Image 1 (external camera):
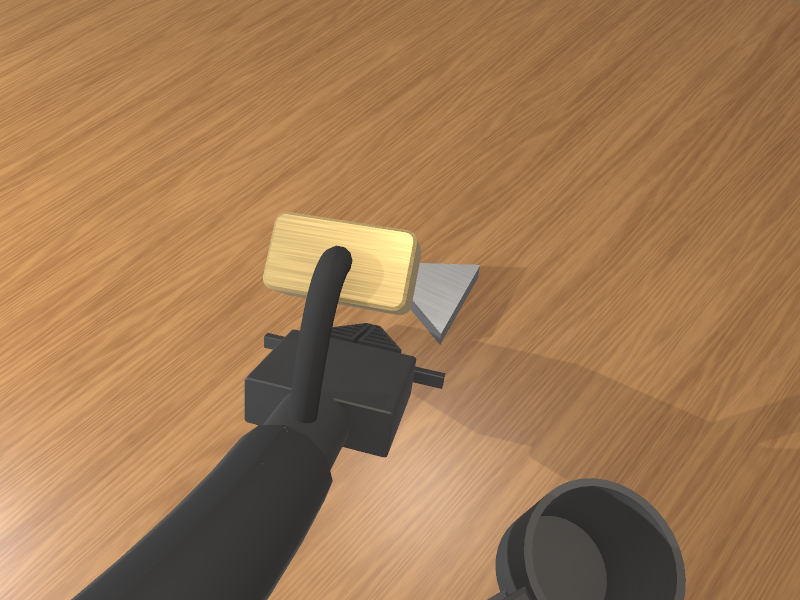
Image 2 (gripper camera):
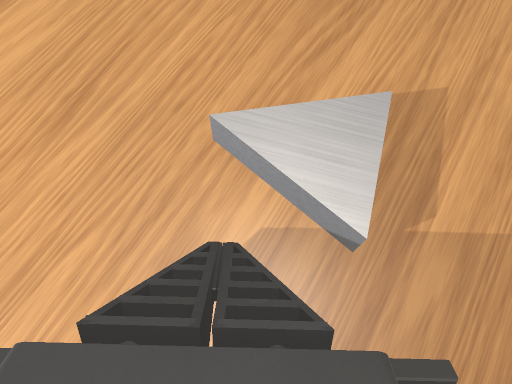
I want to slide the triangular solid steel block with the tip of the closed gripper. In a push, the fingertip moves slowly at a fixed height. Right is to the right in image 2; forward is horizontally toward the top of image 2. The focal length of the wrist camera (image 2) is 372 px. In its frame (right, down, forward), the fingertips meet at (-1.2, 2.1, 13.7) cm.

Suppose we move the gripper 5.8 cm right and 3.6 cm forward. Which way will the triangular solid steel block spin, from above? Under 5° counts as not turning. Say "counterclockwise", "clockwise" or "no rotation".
counterclockwise

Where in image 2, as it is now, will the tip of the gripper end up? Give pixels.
(367, 163)

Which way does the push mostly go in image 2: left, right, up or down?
right

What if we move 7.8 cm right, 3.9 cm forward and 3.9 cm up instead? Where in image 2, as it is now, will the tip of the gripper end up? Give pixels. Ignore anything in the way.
(464, 99)

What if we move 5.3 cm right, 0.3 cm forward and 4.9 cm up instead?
(420, 189)
